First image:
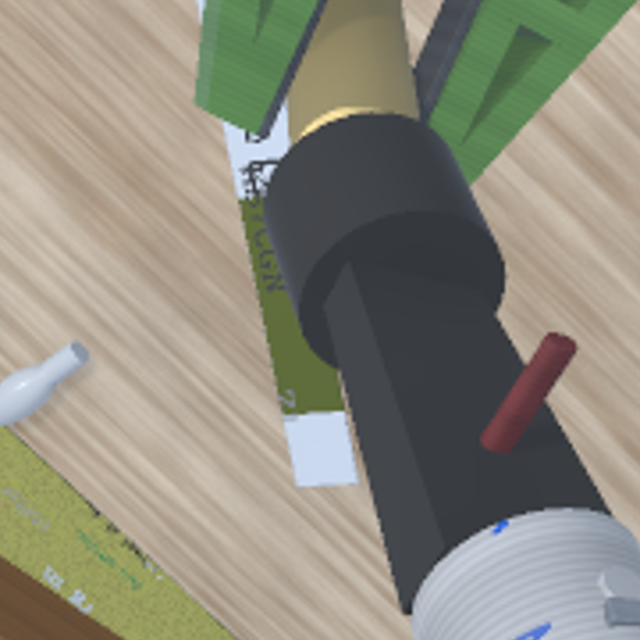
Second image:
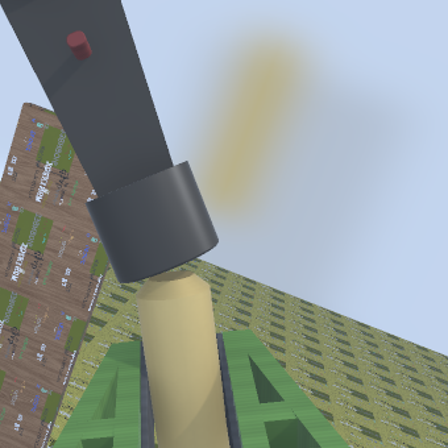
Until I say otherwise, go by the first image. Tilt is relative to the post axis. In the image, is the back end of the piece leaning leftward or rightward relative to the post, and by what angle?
Rightward, 11°
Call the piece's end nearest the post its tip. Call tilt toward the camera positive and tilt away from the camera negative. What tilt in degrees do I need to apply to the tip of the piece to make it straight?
-9°
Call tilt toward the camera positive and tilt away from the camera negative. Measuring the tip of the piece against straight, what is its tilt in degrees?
+9°
